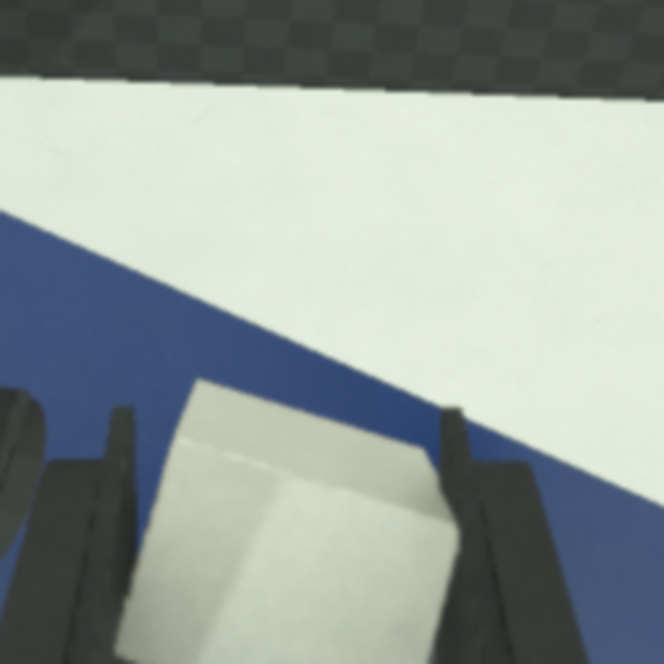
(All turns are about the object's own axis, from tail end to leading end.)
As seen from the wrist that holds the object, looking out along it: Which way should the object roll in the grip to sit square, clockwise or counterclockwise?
Counterclockwise
